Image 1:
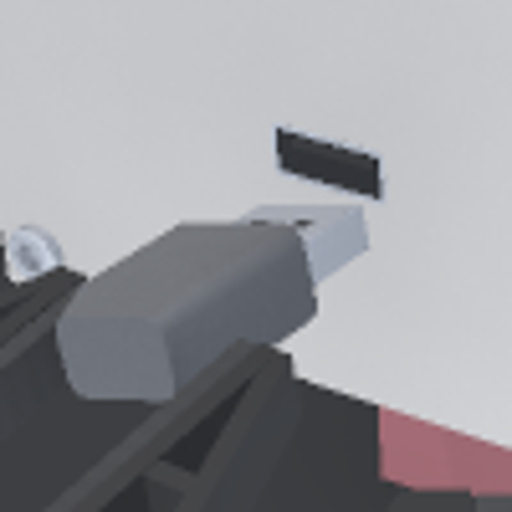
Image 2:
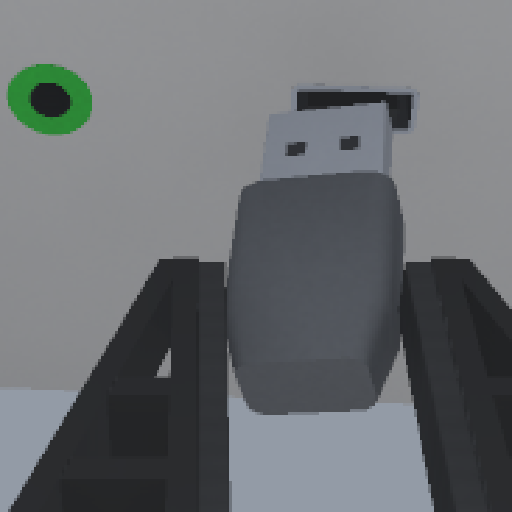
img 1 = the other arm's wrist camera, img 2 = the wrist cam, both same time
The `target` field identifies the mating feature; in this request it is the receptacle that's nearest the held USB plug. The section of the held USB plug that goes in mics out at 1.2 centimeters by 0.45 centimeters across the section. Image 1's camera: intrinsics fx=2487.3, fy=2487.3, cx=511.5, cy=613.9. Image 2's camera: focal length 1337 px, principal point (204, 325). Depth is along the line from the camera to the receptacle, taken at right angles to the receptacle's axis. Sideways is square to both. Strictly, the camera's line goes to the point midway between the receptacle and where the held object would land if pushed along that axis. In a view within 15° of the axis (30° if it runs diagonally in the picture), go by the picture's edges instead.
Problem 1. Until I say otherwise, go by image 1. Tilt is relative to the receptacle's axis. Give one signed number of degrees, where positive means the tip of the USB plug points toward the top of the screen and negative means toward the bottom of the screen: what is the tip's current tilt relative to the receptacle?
-2.8

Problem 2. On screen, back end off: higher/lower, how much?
Higher, 2.8°

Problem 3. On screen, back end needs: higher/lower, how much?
Lower, 2.8°

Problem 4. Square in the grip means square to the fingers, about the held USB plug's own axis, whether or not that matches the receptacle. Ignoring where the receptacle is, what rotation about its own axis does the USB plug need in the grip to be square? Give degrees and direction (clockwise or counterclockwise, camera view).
14.8° clockwise

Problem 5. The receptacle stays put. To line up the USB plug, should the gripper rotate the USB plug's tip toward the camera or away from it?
Rotate the tip 7.8° toward the camera.

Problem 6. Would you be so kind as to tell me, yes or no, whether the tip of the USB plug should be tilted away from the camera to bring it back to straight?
No

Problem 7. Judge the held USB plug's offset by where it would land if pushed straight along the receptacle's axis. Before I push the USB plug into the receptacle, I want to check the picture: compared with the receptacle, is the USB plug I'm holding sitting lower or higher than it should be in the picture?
lower

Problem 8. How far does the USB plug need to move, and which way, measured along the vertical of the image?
3.9 mm toward the top

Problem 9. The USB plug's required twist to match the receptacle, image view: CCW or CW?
CW

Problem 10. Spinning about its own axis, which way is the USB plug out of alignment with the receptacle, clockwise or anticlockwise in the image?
It's out anticlockwise.
